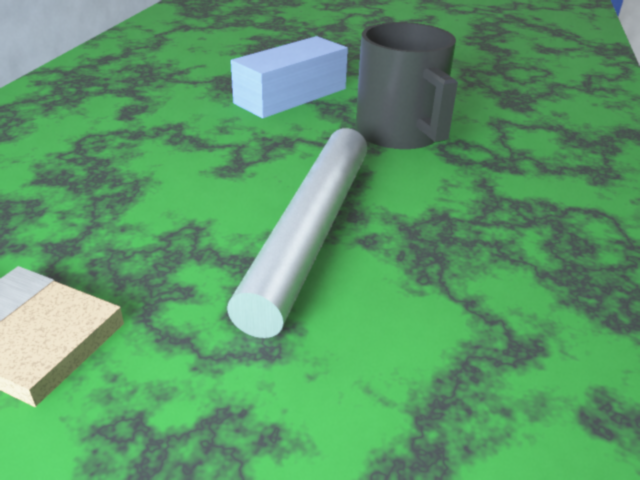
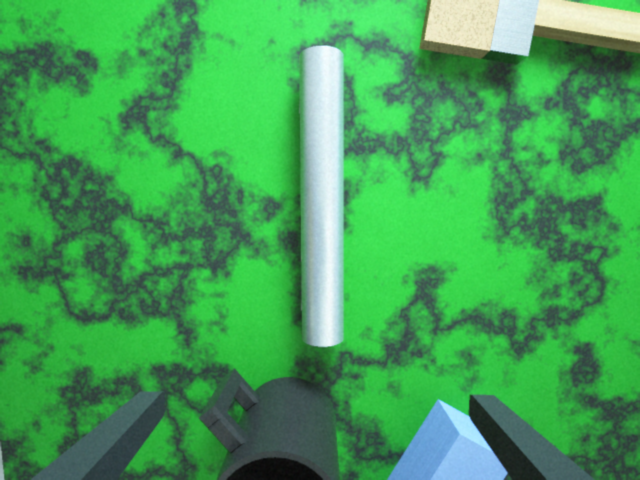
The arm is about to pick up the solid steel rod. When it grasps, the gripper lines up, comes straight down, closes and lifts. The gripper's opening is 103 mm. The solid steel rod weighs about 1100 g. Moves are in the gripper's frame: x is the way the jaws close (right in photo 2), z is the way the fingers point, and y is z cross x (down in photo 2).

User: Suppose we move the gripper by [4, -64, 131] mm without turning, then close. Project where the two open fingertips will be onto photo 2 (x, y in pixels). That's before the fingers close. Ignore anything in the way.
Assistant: [253, 212] and [396, 213]

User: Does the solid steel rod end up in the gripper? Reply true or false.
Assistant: true
